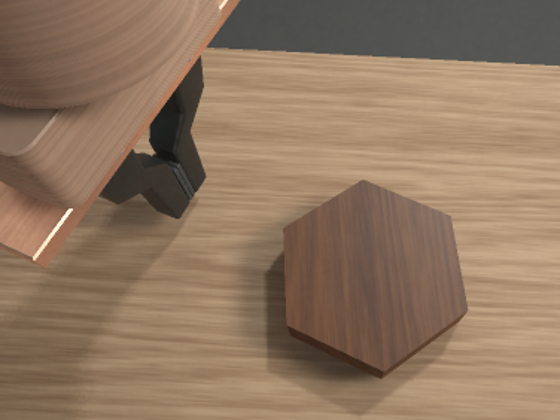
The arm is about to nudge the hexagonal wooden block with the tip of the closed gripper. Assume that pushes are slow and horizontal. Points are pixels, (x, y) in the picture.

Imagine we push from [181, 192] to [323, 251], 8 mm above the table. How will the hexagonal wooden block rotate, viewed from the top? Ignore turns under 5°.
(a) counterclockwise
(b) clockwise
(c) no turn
c
